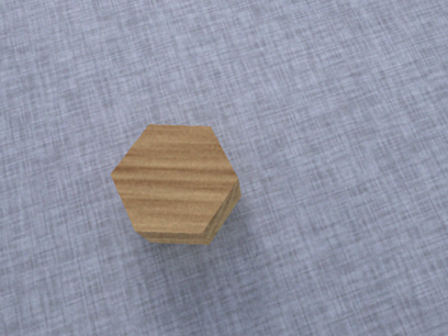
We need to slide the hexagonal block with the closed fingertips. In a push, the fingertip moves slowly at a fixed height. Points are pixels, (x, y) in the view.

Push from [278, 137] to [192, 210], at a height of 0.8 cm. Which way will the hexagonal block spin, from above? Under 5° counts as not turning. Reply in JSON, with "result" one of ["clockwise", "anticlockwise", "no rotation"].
{"result": "clockwise"}
